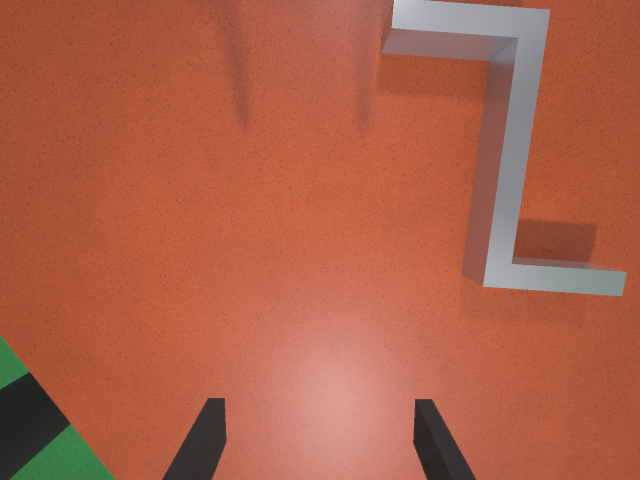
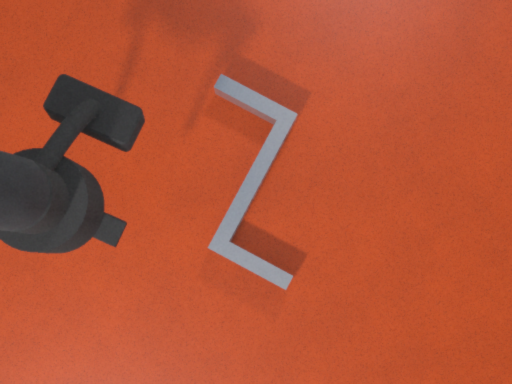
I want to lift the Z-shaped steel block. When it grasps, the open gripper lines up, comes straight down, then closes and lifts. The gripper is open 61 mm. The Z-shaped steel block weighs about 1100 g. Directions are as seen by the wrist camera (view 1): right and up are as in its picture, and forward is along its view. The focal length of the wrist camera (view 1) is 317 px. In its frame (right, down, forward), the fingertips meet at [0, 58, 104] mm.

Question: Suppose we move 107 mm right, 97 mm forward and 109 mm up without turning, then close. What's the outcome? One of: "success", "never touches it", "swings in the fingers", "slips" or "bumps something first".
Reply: success

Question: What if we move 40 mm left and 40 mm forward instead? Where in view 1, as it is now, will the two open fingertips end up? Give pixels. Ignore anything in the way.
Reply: [164, 367] and [298, 368]

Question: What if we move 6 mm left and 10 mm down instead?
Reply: [209, 447] and [395, 448]

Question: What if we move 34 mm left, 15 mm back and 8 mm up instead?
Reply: [90, 417] and [307, 419]

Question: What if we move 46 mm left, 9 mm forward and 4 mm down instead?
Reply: [106, 415] and [277, 416]

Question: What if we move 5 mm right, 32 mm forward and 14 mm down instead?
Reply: [261, 407] and [403, 408]

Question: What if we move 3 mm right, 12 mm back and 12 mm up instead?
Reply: [225, 400] and [435, 401]

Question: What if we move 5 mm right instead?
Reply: [242, 417] and [428, 418]
